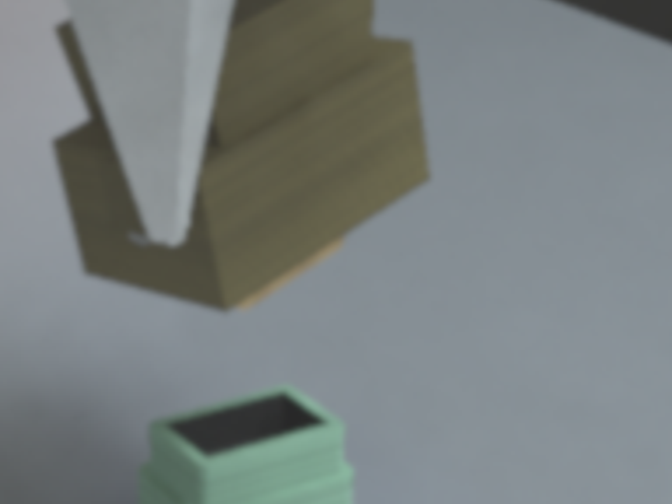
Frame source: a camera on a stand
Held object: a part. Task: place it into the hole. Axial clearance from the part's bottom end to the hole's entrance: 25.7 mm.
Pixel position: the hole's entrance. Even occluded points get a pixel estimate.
(246, 423)
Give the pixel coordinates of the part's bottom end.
(265, 271)
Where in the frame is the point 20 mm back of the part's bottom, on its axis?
(243, 156)
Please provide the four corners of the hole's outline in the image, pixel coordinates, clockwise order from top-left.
(163, 424), (284, 390), (330, 423), (206, 458)
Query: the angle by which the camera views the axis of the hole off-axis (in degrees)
63°
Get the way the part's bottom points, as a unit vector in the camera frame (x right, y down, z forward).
[0.23, 0.78, 0.59]
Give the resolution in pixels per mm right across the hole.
5.9
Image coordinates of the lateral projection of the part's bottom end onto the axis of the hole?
(250, 281)
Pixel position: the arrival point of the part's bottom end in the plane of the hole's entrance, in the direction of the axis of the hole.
(260, 413)
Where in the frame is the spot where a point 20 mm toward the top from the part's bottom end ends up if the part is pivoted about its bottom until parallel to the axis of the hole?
(269, 152)
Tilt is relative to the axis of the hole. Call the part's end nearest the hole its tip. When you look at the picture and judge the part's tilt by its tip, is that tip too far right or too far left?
The tip is too far right.
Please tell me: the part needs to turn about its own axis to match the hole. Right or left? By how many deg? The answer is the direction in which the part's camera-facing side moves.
Left, 14°
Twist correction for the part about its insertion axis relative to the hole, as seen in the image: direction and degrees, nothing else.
clockwise 14°
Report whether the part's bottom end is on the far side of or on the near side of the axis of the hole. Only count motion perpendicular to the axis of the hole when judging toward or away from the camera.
Far side
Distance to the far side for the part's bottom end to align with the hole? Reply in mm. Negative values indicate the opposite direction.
-4.1
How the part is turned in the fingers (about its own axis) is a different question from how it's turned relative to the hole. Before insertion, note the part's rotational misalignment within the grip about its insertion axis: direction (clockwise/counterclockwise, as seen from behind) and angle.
Clockwise, 22°
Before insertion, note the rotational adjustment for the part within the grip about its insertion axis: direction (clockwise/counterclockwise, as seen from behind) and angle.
Counterclockwise, 22°
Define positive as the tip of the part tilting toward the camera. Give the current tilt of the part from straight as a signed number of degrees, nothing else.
-3
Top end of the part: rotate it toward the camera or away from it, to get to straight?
Away
